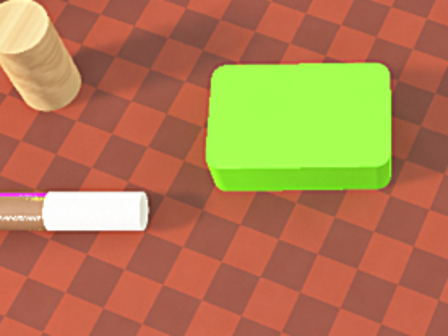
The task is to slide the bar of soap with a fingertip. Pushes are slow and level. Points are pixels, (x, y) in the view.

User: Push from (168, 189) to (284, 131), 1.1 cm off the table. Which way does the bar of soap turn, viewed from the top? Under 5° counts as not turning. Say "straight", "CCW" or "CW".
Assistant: straight
